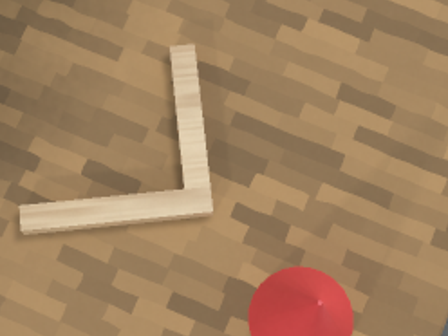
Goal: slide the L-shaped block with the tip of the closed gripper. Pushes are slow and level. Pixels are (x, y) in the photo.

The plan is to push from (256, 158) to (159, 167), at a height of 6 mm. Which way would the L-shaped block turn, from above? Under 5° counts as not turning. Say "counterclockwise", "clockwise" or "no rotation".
no rotation
